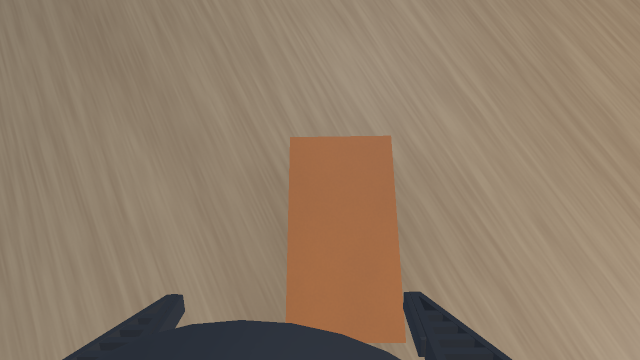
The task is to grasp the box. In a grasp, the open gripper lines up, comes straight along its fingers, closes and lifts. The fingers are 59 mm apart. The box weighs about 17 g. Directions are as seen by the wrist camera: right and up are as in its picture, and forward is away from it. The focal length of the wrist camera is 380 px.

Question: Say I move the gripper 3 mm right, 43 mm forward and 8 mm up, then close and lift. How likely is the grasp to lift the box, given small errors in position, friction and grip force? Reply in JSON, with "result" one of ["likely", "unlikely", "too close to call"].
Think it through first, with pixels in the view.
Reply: Open fingertips: (232, 245) and (385, 242)
Their height above the table: 17 mm
Way in: a finger hits the box at (392, 258).
Answer: {"result": "unlikely"}
